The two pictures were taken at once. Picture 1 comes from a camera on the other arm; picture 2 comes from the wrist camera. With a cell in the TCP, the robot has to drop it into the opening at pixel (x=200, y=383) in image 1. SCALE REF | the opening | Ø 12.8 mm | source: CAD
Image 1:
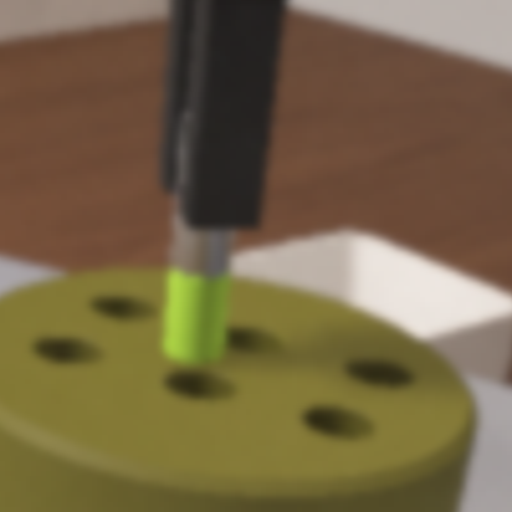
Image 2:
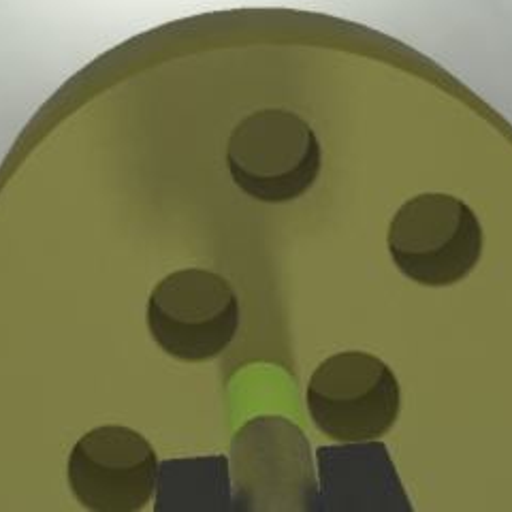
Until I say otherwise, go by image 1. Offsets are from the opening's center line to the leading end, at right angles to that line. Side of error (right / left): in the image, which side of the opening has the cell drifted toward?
Left
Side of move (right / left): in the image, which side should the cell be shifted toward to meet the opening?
Right
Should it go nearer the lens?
Yes
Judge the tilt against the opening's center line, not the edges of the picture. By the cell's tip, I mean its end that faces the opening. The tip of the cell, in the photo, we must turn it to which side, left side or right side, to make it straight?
left
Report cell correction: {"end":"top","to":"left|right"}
{"end":"top","to":"right"}
